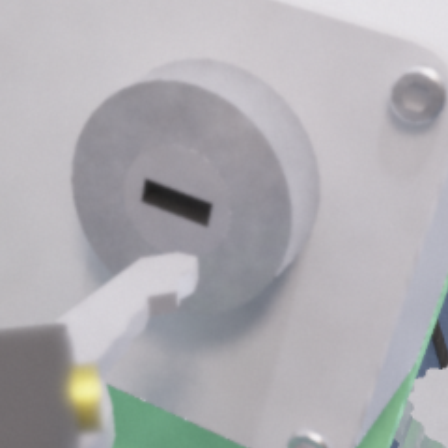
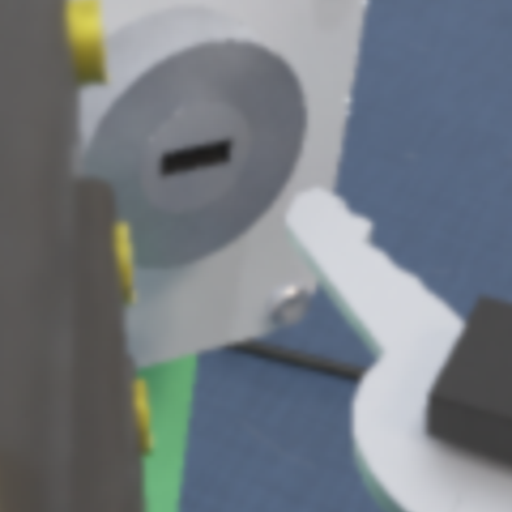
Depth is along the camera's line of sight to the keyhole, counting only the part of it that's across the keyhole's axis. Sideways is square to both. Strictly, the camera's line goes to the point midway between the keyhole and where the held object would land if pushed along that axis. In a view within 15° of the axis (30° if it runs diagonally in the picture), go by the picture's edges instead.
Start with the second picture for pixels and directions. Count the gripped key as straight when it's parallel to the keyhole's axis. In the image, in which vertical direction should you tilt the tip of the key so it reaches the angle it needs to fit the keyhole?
Down

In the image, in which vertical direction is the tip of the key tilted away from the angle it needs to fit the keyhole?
Up

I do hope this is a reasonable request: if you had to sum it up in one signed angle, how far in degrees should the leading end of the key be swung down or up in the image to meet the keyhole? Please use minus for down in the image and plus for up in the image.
-7°

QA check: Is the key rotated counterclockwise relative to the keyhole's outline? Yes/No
Yes

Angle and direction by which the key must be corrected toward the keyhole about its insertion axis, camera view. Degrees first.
13° clockwise

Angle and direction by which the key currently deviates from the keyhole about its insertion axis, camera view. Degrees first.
13° counterclockwise

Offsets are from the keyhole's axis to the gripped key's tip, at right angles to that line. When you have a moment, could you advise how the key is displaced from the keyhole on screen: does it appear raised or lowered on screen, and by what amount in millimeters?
Raised, 5.3 mm

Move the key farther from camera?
No
